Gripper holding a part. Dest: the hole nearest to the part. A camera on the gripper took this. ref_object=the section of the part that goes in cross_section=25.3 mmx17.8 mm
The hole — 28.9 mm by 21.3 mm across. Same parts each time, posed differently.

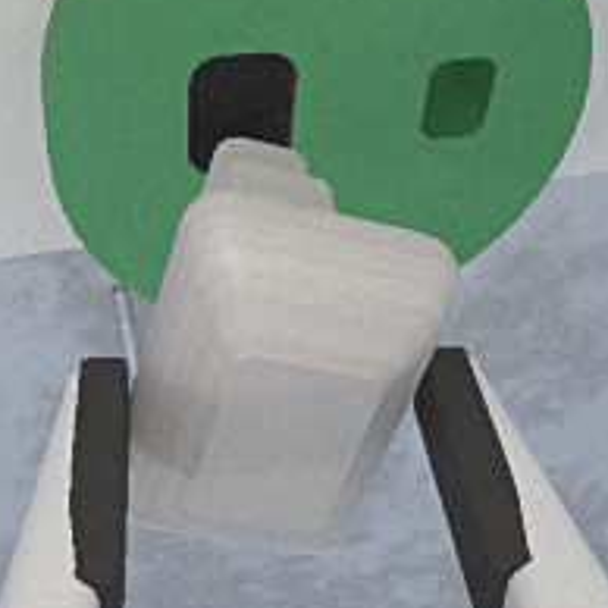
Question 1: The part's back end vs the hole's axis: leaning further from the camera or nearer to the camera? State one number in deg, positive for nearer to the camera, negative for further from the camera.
12
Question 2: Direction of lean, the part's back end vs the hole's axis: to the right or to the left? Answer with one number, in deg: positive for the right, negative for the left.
-5
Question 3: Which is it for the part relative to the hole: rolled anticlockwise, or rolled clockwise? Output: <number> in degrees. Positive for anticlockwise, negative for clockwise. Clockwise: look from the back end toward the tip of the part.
-15
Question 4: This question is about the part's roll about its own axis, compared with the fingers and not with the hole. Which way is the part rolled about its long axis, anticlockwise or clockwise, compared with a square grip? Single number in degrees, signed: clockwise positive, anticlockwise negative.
16
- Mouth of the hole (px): (241, 116)

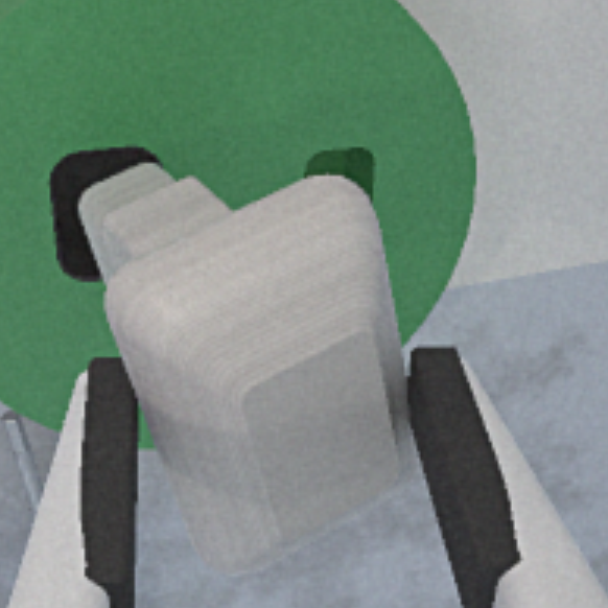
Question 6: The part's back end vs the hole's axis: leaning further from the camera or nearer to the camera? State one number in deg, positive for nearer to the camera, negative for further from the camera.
2
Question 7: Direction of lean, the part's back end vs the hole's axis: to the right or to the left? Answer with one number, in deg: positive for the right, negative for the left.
15
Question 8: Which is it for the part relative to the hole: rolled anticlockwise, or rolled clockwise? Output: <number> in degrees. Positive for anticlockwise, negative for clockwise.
13
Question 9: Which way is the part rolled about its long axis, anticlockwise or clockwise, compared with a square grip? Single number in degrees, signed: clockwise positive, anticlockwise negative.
-14
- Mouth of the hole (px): (109, 216)
